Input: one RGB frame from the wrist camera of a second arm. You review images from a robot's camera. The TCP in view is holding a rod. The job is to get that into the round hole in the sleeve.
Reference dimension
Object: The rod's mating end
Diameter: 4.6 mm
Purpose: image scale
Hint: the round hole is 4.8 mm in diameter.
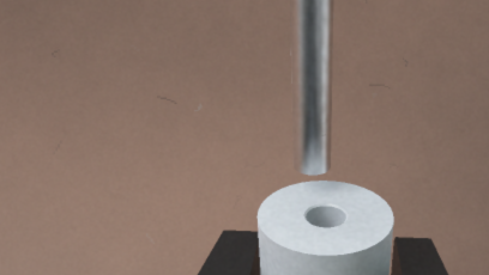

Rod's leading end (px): (312,165)
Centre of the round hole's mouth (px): (326,215)
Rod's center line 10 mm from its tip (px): (312,87)
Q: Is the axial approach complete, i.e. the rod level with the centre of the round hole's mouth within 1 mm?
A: No
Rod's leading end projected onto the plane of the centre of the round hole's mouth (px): (312,190)
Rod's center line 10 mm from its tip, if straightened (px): (312,87)
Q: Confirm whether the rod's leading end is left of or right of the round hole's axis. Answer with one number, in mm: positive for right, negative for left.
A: -1.7
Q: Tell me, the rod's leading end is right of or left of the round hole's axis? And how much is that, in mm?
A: Left, 1.7 mm
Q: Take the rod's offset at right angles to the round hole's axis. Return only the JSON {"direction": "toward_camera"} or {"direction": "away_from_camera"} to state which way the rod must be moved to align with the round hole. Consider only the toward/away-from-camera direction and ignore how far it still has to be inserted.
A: {"direction": "toward_camera"}
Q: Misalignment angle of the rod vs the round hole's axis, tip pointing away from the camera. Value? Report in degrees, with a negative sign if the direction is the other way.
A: 0
